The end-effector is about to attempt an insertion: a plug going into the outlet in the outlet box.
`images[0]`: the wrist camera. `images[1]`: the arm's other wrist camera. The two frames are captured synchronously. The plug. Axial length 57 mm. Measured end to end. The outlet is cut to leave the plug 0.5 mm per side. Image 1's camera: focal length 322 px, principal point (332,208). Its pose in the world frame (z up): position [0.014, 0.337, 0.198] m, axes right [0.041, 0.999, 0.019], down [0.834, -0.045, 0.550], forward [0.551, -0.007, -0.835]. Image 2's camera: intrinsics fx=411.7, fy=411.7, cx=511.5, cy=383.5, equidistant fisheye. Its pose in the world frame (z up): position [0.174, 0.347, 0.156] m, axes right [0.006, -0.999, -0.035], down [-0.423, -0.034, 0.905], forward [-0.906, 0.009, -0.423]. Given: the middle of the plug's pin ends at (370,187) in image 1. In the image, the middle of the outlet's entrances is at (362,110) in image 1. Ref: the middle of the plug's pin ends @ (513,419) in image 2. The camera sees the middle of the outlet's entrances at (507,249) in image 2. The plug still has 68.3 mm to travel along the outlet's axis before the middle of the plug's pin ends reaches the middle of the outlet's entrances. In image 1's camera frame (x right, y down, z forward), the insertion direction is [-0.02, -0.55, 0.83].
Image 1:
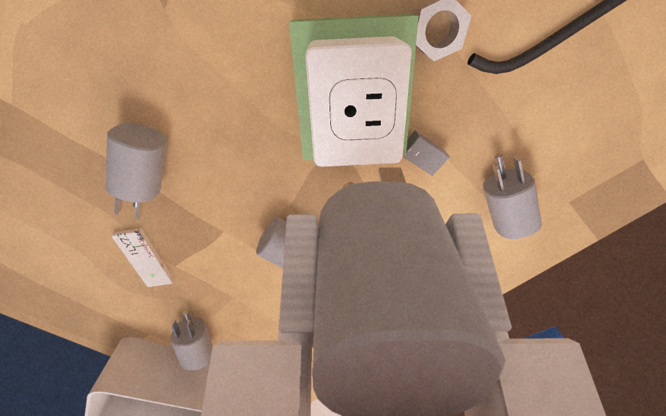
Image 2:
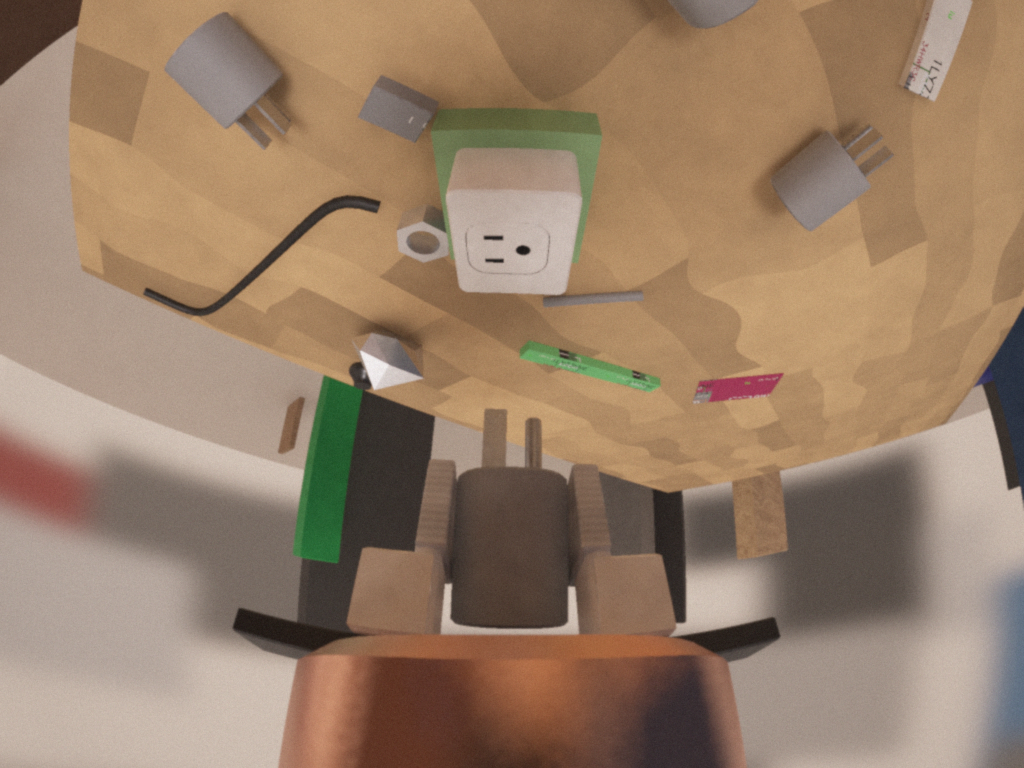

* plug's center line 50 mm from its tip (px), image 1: (398,344)
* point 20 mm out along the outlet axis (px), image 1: (367,124)
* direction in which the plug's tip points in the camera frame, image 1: [-0.01, -0.60, 0.80]
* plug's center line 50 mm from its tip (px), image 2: (509,596)
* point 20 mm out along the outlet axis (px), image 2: (505,290)
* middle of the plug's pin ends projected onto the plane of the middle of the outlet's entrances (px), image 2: (519,245)
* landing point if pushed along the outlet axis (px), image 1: (353,116)

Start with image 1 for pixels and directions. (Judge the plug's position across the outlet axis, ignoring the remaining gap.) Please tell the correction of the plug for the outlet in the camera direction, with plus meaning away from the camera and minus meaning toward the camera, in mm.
-1.2 mm

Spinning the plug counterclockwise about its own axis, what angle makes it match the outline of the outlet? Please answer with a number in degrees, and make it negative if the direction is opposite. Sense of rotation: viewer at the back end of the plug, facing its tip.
2

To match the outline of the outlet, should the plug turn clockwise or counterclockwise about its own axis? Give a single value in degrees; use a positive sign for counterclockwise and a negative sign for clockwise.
2

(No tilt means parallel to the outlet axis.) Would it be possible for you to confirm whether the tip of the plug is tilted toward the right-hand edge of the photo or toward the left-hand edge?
It is tilted toward the right-hand edge.

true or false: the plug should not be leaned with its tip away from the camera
false

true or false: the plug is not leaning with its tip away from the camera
true

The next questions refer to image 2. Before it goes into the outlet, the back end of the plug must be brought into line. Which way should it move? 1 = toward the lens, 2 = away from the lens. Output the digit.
2
